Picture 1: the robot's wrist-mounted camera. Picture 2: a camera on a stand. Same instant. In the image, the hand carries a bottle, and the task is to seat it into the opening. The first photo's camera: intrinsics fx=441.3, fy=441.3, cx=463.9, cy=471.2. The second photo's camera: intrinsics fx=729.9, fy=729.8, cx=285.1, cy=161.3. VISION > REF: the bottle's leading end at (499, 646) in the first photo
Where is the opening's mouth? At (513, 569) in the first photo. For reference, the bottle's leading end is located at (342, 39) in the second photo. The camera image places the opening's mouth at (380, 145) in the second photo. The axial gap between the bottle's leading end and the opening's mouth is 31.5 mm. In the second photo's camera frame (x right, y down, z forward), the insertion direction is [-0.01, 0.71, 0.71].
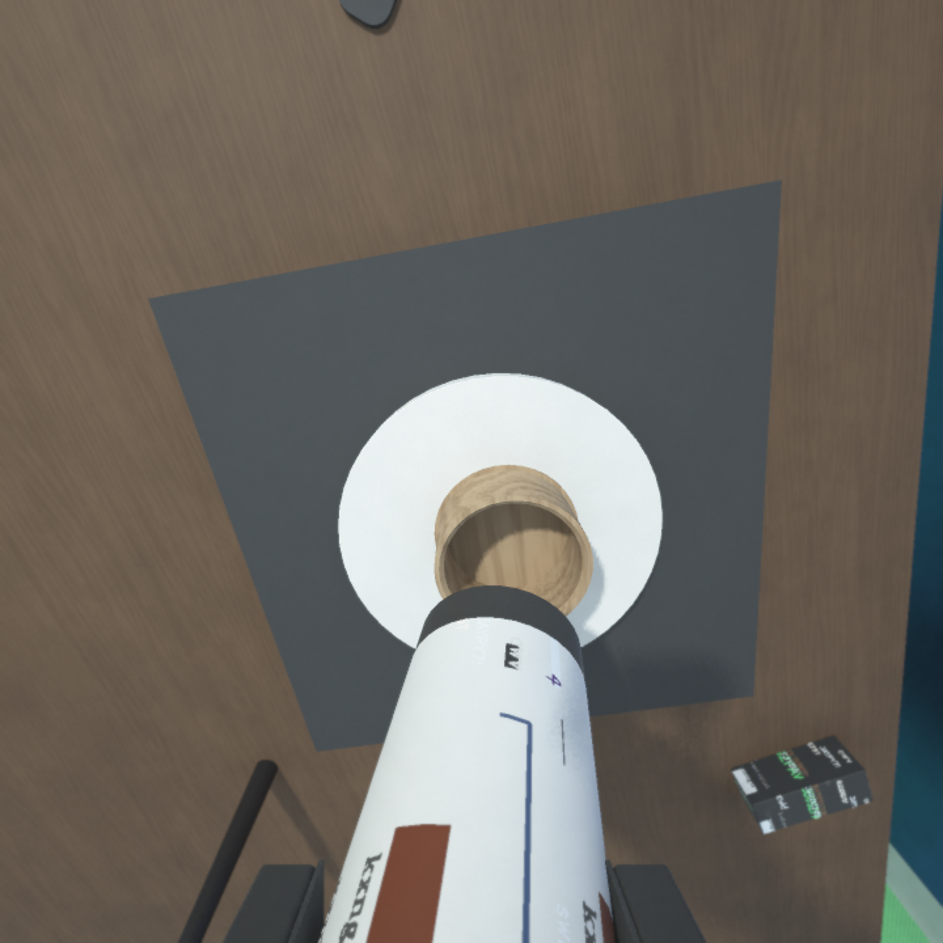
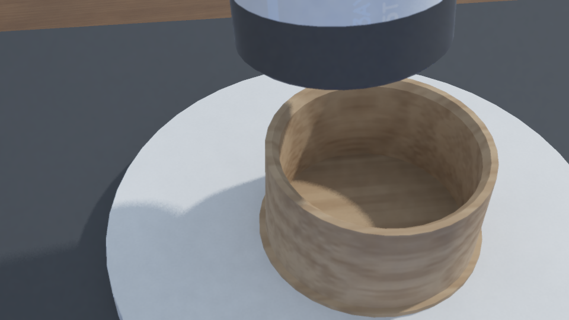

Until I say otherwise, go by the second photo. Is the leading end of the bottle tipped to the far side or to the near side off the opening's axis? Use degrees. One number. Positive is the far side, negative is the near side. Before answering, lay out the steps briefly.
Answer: If it were straight, the bottle would be seen about 55° from end-on
It's seen about 63° from end-on
Its rear end leans 63 - 55 = 8° to the far side, so its leading end points to the near side
Final answer: -8
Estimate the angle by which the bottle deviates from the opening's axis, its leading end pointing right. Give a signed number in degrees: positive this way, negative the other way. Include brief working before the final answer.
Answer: Leading end at (342, 39)
10 mm back along its center line: (342, 4)
If it were straight, that would be at (345, 7)
The difference has a component of 3.9 px left
At about 3.83 px/mm, that's 3.9 / 3.83 = 1.0 mm
Its rear end leans asin(1.0 / 10) = 6° that way, so its leading end points right
Final answer: +6
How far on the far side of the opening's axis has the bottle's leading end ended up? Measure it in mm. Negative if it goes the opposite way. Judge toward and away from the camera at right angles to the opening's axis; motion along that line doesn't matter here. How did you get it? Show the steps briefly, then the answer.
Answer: The second photo: leading end at (342, 39), opening at (380, 145)
The first photo: leading end at (499, 646), opening at (513, 569)
Let g be the gap along the axis, d the offset away from the second photo's camera, and s the offset to the right in the second photo
s ≈ -13.9 mm
In the second photo it looks 27.1 mm out along the axis: 0.73 g + 0.68 d + 0.03 s = 27.1
In the first photo it looks -10.5 mm across the axis (right is positive): -0.95 d + 0.31 s = -10.5
Solving: g = 31.6 mm, d = 6.5 mm
Final answer: +6.5
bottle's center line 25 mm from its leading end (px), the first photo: (493, 705)
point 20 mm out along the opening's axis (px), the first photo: (519, 597)
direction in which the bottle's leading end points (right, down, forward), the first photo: [0.15, -0.40, 0.90]
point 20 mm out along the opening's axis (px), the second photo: (388, 92)
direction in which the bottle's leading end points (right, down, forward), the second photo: [0.07, 0.81, 0.59]
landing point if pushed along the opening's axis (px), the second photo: (335, 125)
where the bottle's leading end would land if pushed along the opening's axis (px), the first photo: (494, 596)
